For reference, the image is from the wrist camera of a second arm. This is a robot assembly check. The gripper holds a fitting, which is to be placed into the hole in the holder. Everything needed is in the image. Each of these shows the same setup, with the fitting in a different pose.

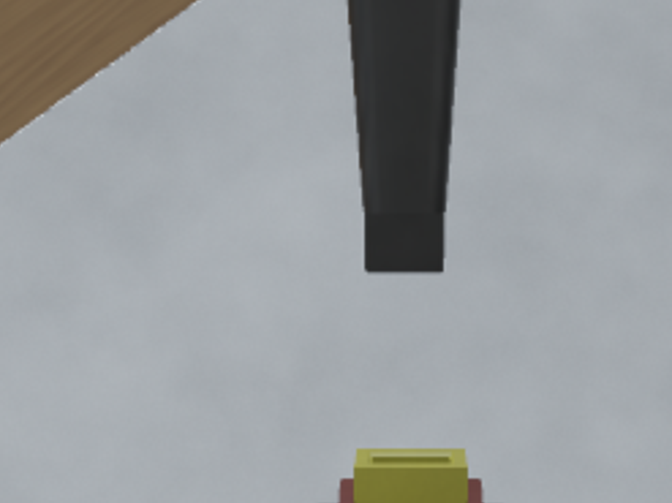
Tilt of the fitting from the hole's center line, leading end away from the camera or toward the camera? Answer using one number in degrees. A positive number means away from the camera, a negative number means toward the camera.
0

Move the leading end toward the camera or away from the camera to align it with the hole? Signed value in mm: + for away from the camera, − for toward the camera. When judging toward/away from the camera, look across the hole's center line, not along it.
-4

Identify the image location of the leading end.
(404, 271)

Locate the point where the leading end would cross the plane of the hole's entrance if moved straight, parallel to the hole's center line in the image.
(405, 447)

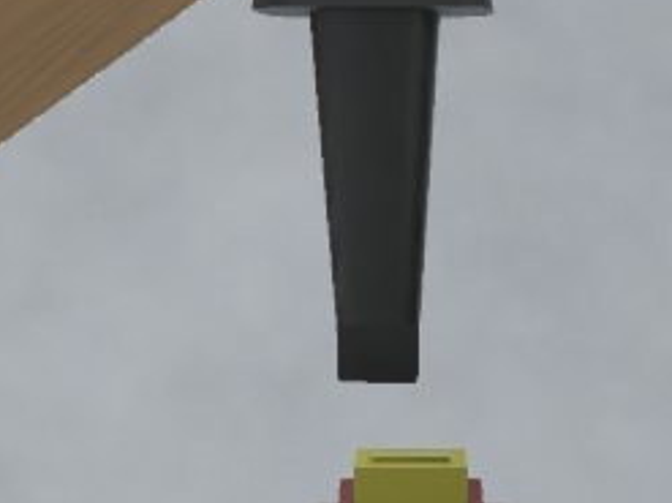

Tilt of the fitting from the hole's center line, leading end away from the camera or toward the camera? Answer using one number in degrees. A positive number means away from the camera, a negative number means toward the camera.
0

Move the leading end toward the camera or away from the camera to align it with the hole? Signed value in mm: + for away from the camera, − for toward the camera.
1

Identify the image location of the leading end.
(379, 379)

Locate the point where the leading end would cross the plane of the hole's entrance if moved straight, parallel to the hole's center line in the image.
(379, 461)
